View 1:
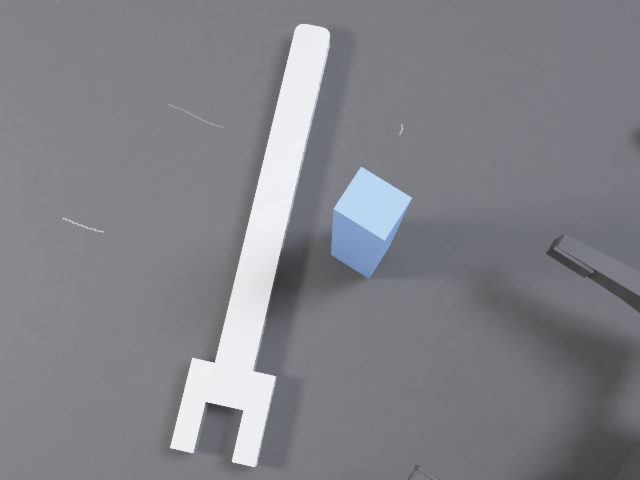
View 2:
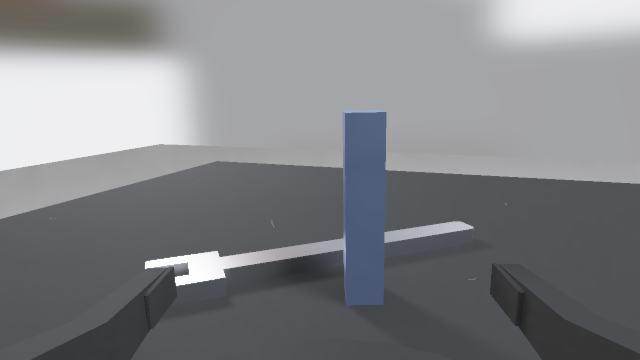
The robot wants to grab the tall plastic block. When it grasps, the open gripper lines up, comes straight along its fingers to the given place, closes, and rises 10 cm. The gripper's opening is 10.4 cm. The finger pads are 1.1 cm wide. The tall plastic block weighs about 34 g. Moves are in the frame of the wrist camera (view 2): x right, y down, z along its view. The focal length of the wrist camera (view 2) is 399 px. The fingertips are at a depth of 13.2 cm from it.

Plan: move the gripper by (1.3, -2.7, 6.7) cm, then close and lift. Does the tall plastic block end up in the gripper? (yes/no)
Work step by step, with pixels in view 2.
Open fingertips: (249, 193) and (458, 190)
Their height above the table: 5.5 cm
Way in: clear.
The fingers overlap it by 1.3 cm from their tips.
Width at the pads: 1.9 cm
Once gripped, the pads press on it head-on.
Weight: about 34 g
Center of mass: (362, 207)
The pads can hold that.
Answer: yes
